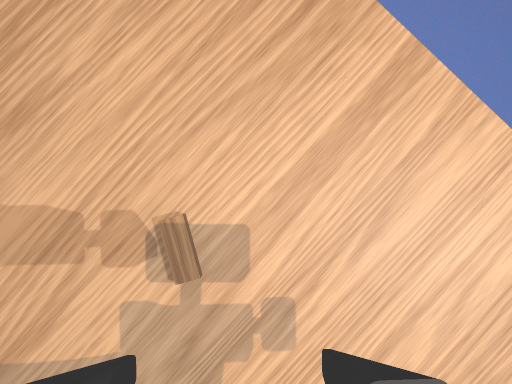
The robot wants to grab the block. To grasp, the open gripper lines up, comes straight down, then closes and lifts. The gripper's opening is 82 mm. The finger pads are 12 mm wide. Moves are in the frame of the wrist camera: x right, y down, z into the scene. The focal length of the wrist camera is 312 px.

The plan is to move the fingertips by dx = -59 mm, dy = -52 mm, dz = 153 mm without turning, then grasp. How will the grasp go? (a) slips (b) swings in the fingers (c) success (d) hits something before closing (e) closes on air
c

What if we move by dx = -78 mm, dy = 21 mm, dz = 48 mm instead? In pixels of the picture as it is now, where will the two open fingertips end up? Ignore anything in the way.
[36, 358] and [174, 354]

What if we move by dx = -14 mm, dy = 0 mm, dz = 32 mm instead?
[133, 334] and [283, 329]

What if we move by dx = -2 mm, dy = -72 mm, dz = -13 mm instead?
[118, 206] and [323, 202]

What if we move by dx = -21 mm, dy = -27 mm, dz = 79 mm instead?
[149, 264] and [268, 261]

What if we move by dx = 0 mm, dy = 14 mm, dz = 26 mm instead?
[155, 367] and [311, 362]

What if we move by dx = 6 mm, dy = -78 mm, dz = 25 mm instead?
[166, 190] and [324, 187]

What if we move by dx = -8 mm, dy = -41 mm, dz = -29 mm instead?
[80, 296] and [316, 290]
